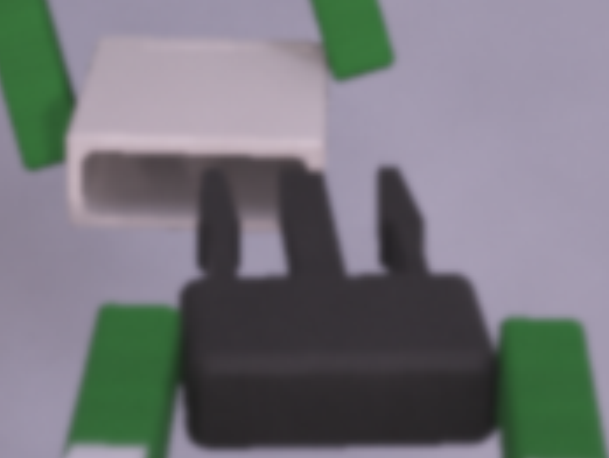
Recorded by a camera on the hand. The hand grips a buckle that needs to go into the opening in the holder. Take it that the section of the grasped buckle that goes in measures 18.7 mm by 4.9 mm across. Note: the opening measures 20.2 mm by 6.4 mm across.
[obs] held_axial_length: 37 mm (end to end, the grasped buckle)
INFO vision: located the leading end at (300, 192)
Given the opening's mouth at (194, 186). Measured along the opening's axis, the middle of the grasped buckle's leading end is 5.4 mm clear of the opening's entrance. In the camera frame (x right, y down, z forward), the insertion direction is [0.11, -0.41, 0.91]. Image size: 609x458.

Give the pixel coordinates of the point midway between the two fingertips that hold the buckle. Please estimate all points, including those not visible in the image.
(337, 353)
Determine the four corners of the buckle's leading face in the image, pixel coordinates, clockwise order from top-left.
(201, 168), (399, 165), (397, 216), (201, 220)
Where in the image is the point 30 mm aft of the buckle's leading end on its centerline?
(335, 363)
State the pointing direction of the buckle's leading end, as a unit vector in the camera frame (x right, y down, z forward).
[-0.01, -0.43, 0.90]
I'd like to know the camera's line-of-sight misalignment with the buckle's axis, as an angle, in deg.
25.5°
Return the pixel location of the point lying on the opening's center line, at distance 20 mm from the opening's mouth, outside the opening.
(176, 284)
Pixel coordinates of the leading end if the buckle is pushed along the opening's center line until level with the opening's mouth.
(301, 168)
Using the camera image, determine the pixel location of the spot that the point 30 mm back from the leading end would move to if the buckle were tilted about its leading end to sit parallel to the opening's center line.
(288, 355)
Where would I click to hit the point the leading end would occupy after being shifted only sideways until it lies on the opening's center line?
(189, 210)
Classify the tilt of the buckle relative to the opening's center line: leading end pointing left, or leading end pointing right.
Left
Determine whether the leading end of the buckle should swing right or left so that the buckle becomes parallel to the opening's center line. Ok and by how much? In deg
Right, 6.7°
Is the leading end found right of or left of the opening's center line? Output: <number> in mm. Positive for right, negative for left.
+9.2
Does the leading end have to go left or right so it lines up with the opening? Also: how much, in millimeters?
Left, 9.2 mm
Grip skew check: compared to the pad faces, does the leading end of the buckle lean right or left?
Left
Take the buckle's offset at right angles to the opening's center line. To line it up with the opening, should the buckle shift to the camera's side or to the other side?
the other side
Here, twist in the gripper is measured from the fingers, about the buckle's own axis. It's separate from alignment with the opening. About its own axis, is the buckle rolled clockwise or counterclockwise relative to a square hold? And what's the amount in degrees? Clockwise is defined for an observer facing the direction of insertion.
Clockwise, 0.1°
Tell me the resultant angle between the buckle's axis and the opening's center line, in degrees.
6.7°
